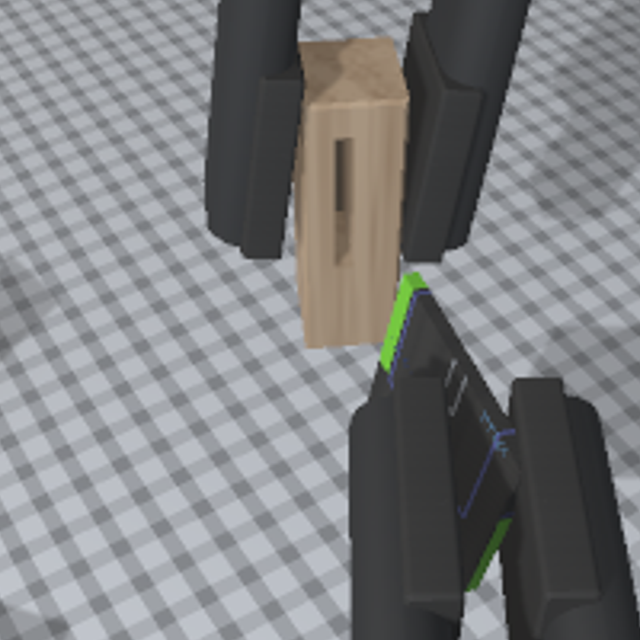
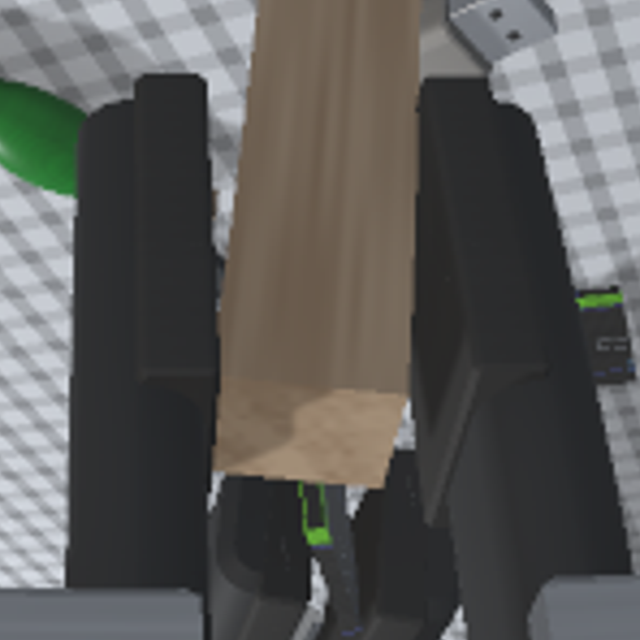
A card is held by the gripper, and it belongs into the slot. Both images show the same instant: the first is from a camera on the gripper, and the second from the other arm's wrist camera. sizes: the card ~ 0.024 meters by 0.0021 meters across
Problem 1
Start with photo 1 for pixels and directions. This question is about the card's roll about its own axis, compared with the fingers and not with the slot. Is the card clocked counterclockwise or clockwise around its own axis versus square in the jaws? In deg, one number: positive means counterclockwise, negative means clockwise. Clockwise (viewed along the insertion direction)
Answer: -11
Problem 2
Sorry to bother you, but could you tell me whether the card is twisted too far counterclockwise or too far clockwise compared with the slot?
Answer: Clockwise
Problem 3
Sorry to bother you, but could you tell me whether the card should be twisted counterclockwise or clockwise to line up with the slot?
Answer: Counterclockwise
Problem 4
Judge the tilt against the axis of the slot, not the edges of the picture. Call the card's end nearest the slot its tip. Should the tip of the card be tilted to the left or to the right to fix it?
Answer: The tip should be tilted to the right.
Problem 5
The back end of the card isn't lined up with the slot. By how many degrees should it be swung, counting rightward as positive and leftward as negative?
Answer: -14°
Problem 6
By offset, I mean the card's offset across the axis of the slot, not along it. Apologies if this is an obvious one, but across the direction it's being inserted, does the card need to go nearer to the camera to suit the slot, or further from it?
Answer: nearer
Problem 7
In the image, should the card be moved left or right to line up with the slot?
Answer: Left
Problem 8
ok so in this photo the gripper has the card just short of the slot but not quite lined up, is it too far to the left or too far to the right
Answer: too far to the right
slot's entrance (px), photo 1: (344, 205)
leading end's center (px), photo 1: (390, 340)
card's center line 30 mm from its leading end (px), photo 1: (491, 521)
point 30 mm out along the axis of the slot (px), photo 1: (374, 362)
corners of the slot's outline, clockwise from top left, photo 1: (334, 139), (356, 137), (353, 266), (334, 268)
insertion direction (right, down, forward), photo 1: [-0.12, -0.79, 0.60]
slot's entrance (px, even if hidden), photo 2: (295, 302)
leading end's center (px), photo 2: (303, 428)
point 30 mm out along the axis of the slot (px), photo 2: (272, 459)
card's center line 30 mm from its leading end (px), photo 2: (344, 552)
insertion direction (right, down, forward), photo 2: [-0.01, -0.63, -0.77]
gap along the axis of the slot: 25.2 mm
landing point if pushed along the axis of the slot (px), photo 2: (327, 292)
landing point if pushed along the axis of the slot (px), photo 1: (364, 212)
